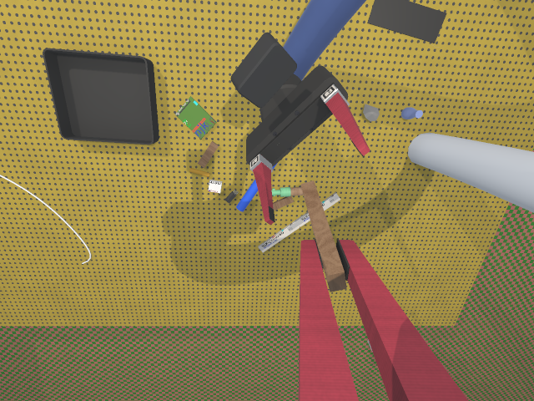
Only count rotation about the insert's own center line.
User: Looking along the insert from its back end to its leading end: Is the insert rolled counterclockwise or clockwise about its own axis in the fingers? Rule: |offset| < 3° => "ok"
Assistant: counterclockwise
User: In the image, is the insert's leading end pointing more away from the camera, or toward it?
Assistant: away
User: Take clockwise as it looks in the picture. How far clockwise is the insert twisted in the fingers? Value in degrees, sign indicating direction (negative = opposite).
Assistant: -15
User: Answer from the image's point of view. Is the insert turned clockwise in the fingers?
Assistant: no
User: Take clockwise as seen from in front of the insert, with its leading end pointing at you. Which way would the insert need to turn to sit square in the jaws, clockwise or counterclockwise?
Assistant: counterclockwise
